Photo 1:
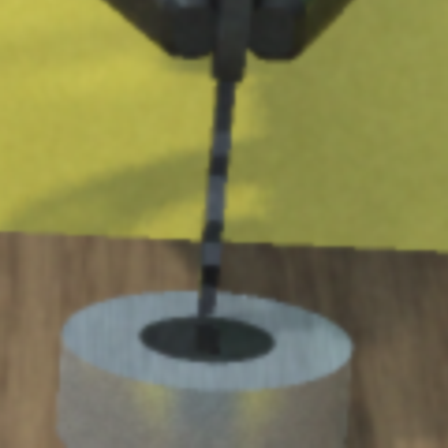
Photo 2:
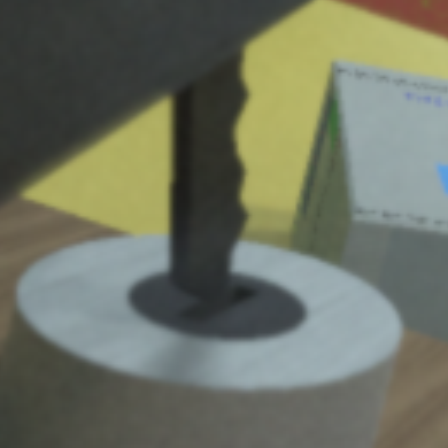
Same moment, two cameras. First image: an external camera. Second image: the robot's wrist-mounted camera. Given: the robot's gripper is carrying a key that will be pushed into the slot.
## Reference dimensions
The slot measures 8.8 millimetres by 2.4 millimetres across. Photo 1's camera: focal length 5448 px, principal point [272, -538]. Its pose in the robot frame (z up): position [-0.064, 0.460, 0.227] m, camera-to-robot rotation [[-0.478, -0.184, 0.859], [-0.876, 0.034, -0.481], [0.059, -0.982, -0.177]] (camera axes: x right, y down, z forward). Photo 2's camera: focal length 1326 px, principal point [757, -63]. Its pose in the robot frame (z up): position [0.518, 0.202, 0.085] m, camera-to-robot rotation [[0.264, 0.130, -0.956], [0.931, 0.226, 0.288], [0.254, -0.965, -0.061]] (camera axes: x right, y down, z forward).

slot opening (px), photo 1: [207, 339]
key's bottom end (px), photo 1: [205, 314]
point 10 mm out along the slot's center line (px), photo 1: [212, 246]
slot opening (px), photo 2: [219, 303]
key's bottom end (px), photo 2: [210, 290]
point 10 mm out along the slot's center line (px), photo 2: [247, 188]
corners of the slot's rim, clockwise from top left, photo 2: [174, 314], [236, 284], [261, 293], [200, 323]
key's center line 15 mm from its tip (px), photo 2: [214, 126]
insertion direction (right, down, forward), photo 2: [-0.25, 0.97, 0.06]
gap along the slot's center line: 1.9 mm
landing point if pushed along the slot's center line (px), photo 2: [205, 312]
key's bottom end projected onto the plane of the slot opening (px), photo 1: [204, 331]
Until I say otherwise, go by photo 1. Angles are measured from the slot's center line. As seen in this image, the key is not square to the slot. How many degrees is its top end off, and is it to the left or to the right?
2 degrees, to the right
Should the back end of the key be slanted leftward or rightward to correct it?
It should be slanted leftward.
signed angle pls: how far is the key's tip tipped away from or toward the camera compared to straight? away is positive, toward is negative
-16°
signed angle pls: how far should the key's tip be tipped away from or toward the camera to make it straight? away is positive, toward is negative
+16°
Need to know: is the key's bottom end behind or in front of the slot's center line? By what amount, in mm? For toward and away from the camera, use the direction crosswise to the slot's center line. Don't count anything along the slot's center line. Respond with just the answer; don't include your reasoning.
behind, 2.4 mm
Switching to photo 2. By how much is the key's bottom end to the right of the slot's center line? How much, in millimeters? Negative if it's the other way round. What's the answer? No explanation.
-0.9
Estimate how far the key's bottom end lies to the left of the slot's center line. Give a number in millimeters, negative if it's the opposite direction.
0.9
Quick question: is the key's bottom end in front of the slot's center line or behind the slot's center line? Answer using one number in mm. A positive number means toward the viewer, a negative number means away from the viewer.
2.2
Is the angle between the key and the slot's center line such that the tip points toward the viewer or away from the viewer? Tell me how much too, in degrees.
away, 13°
